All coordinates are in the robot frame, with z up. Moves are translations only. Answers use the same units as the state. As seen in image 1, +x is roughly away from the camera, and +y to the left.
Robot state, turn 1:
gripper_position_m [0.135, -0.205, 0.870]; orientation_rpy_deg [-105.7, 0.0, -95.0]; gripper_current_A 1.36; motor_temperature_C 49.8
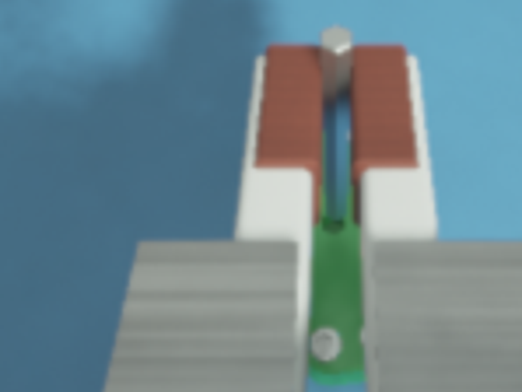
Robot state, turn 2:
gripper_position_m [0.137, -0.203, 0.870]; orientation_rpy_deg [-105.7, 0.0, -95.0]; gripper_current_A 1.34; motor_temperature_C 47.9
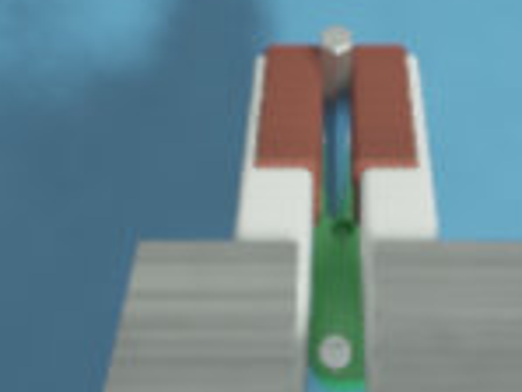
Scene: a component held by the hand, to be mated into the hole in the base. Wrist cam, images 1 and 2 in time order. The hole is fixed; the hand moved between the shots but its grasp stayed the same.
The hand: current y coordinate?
-0.203

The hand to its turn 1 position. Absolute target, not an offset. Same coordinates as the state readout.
[0.135, -0.205, 0.870]
